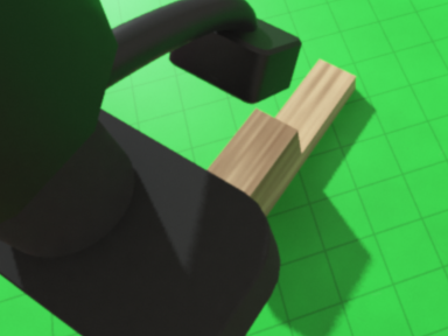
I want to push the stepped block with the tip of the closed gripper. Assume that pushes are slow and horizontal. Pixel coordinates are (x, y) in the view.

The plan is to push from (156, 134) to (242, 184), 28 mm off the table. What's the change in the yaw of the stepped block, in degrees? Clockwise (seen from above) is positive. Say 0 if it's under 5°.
-20
